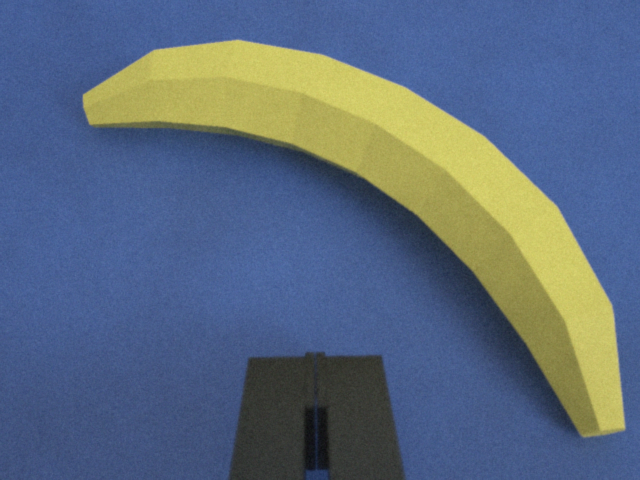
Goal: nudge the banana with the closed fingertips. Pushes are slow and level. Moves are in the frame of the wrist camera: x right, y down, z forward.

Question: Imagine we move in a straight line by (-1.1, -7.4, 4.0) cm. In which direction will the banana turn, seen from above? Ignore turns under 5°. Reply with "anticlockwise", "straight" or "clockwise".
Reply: clockwise

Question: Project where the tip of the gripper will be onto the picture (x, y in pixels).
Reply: (277, 89)

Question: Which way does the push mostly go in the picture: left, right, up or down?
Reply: up

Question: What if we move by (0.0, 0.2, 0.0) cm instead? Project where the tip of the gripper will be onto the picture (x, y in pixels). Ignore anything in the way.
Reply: (315, 391)

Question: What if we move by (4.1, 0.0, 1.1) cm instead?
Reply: (491, 370)
